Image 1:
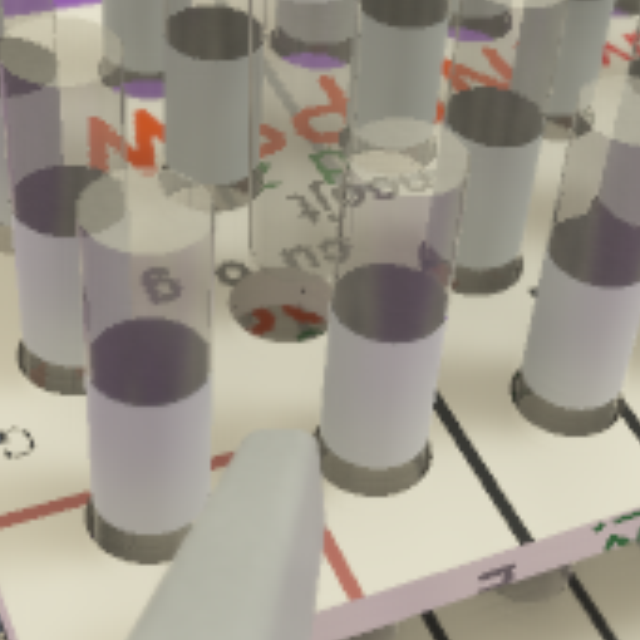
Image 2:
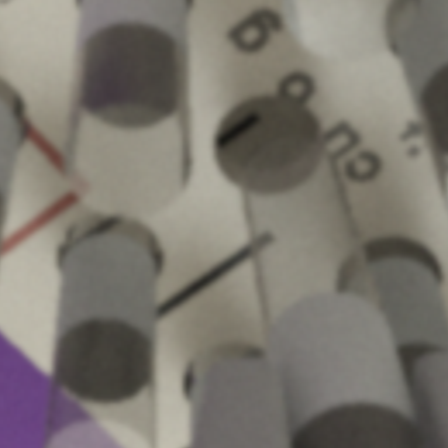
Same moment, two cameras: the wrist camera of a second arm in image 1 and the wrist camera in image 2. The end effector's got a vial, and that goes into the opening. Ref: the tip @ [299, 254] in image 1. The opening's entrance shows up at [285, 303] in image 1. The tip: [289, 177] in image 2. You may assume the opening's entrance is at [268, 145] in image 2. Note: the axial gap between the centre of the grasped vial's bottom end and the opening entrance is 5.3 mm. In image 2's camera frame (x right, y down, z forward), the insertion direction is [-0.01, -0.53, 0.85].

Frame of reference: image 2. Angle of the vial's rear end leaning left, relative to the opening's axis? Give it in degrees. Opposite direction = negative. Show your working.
Tip at [289, 177]
30 mm back along its center line: [328, 344]
If it were straight, that would be at [315, 359]
The difference has a component of 14.4 px right
At about 12.76 px/mm, that's 14.4 / 12.76 = 1.1 mm
Its rear end leans asin(1.1 / 30) = 2° that way, so its tip points left
Final answer: -2
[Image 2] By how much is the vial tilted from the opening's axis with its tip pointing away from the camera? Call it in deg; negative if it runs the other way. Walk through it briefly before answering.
If it were straight, the vial would be seen about 29° from end-on
It's seen about 27° from end-on
Its rear end leans 29 - 27 = 2° toward the camera, so its tip points away from the camera
Final answer: 2
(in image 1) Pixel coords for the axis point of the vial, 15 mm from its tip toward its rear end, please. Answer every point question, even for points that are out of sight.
[302, 123]
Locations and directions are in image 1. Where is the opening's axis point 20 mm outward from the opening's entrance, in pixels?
[295, 139]
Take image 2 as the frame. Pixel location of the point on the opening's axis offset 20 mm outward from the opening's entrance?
[282, 251]
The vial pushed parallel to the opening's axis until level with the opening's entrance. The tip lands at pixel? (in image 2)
[285, 151]
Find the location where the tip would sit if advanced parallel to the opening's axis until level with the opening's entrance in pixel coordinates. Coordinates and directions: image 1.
[297, 294]
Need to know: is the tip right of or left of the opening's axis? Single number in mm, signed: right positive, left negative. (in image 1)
1.1
